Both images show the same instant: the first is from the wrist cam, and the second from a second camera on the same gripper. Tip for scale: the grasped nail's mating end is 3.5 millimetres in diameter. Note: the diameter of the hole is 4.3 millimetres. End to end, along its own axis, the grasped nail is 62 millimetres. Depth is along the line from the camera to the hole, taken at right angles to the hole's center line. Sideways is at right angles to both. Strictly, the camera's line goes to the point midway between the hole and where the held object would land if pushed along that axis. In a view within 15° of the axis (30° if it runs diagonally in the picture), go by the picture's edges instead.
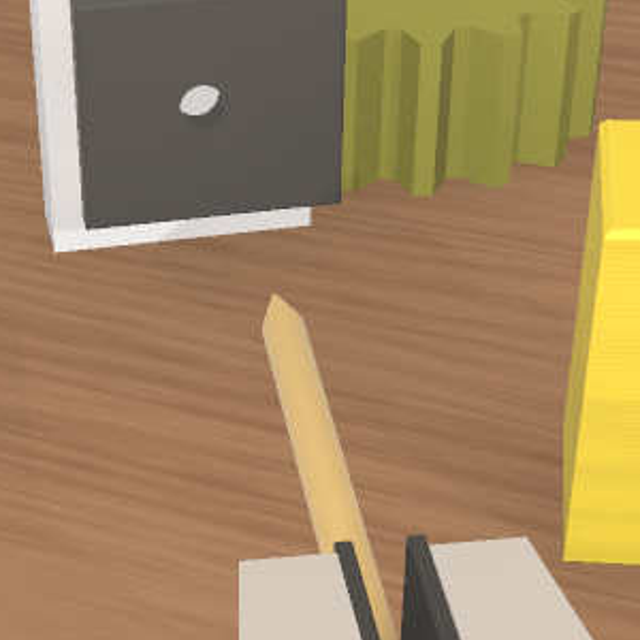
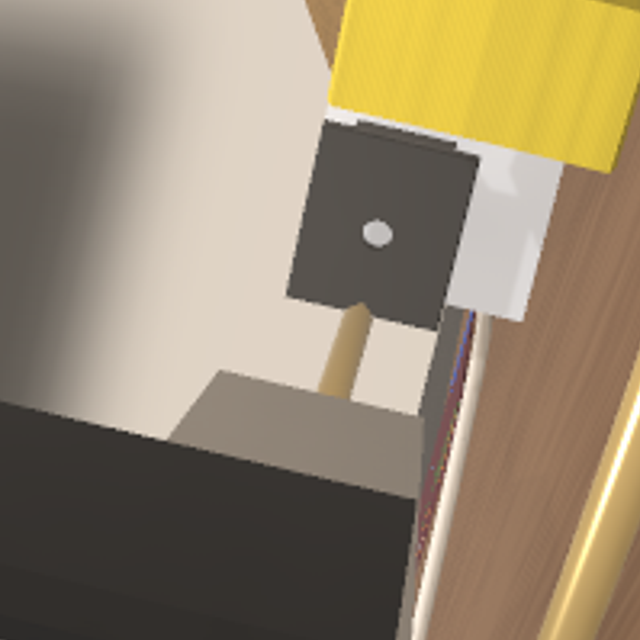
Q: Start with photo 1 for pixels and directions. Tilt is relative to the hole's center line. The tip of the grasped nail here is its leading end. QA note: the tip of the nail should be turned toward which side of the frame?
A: Left
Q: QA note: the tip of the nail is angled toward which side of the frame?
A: Right
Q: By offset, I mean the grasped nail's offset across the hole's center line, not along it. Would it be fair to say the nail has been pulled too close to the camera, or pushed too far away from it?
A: pushed
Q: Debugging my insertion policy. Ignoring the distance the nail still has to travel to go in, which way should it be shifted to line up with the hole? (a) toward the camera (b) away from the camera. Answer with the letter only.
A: a
